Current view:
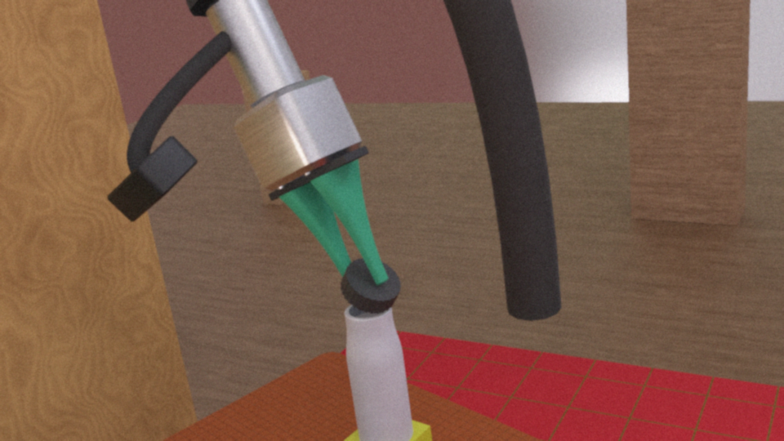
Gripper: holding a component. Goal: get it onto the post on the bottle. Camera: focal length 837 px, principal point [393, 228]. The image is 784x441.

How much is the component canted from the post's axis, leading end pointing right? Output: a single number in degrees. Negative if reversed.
-24
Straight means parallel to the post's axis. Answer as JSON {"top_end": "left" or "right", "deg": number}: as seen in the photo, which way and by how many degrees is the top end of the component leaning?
{"top_end": "right", "deg": 24}
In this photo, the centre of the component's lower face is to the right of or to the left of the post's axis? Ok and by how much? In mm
Right, 2 mm
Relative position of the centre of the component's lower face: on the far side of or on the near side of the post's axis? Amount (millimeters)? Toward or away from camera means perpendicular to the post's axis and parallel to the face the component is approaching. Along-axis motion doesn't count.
Far side, 2 mm
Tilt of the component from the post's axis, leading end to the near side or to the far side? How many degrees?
Far side, 25°
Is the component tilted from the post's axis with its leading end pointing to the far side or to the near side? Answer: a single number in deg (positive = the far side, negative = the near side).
25
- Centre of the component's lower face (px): [367, 291]
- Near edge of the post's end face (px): [369, 319]
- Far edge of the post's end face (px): [366, 299]
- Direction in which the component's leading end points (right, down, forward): [-0.33, 0.70, 0.63]
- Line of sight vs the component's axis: 46°
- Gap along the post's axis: 13 mm
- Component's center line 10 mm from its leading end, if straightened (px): [365, 278]
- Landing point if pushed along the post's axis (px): [370, 307]
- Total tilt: 34°
